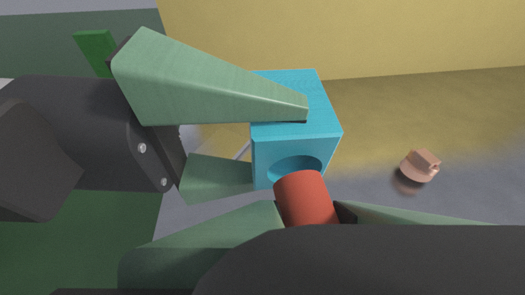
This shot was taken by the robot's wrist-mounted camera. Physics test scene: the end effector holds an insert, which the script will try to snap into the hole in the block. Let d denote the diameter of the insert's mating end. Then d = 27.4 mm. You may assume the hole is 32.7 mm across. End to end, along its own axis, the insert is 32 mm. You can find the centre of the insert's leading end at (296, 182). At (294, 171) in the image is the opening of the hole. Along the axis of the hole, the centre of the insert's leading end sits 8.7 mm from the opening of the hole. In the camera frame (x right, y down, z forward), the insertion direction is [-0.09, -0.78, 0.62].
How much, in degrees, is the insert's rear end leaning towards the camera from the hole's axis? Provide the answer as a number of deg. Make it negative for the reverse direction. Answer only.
-5
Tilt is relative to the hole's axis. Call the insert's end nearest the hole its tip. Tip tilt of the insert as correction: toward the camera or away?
As correction, the tip should be tilted 5° away from the camera.
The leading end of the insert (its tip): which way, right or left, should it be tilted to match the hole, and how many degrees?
Right, 5°
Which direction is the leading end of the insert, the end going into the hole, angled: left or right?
left
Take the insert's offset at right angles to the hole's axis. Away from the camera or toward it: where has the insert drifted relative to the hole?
Toward it
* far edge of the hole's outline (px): (297, 183)
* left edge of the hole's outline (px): (267, 176)
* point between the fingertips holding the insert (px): (304, 209)
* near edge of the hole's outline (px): (291, 156)
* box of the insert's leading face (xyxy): [272, 169, 320, 192]
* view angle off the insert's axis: 68 degrees
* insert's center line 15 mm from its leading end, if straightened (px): (302, 208)
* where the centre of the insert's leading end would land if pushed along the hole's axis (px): (293, 168)
